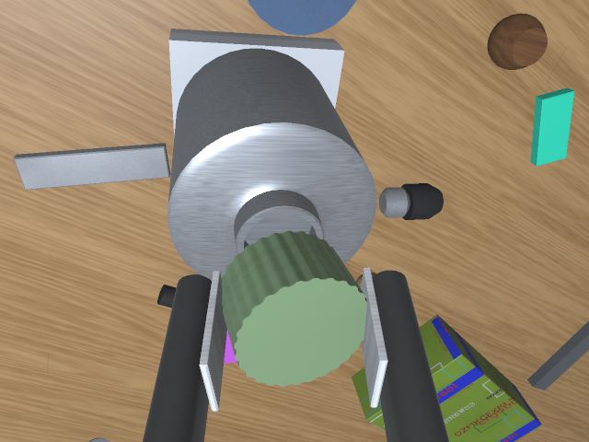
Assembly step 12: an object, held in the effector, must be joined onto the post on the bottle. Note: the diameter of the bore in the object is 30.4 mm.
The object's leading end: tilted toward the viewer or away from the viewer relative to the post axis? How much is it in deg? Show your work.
Leading end at [281, 284]
20 mm back along its center line: [304, 333]
If it were straight, that would be at [292, 340]
The difference has a component of 3.1 px toward the viewer
At about 2.52 px/mm, that's 3.1 / 2.52 = 1.2 mm
Its rear end leans asin(1.2 / 20) = 3° that way, so its leading end points away from the viewer
Answer: away, 3 degrees
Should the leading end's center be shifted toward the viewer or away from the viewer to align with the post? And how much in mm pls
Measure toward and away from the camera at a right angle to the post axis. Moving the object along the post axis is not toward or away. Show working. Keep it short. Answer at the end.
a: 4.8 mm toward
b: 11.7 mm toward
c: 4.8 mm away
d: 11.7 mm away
Leading end at [281, 284], post at [280, 243]
Gap along the axis ≈ 23.1 mm
Pushed straight on, it lands at [271, 234]
Its miss has a component of 11.2 px toward the viewer
Scale that way ≈ 2.34 px/mm
Offset = 11.2 / 2.34 = 4.8 mm
Answer: c
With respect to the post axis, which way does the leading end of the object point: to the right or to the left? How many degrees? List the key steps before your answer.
Leading end at [281, 284]
20 mm back along its center line: [304, 333]
If it were straight, that would be at [292, 340]
The difference has a component of 12.6 px to the right
At about 3.98 px/mm, that's 12.6 / 3.98 = 3.2 mm
Its rear end leans asin(3.2 / 20) = 9° that way, so its leading end points to the left
Answer: left, 9 degrees
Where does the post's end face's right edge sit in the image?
[322, 235]
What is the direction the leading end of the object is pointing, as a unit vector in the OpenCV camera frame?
[-0.31, -0.51, 0.81]
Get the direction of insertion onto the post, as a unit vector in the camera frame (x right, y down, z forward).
[-0.16, -0.60, 0.79]
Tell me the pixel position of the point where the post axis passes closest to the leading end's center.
[291, 294]
